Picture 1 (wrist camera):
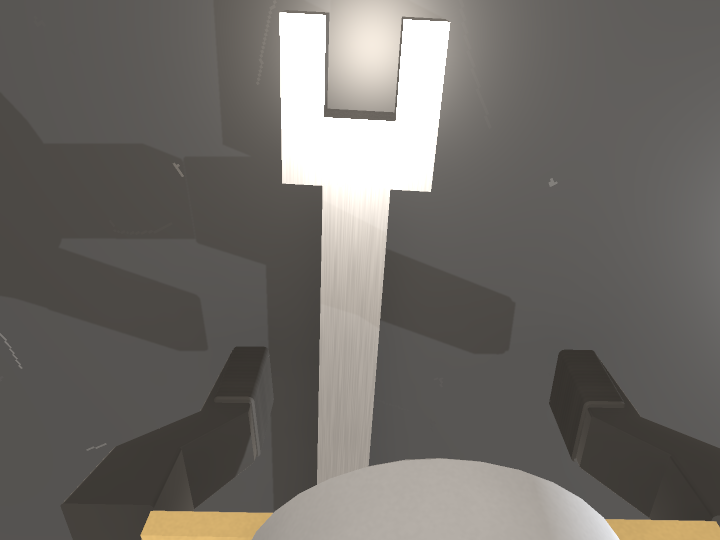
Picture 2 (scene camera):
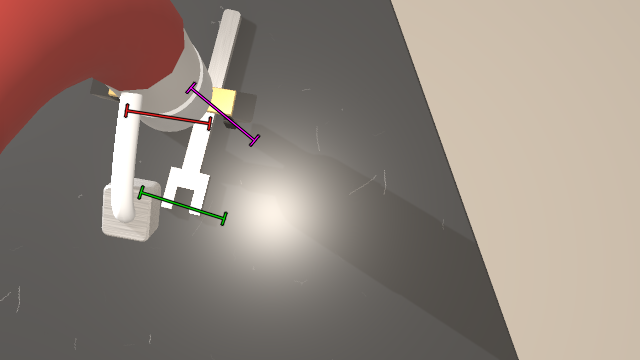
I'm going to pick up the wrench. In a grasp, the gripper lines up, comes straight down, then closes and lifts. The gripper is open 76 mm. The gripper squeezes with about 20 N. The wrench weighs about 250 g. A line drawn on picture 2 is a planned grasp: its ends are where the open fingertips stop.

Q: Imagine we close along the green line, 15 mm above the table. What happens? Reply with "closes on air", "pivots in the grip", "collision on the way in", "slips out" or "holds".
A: closes on air
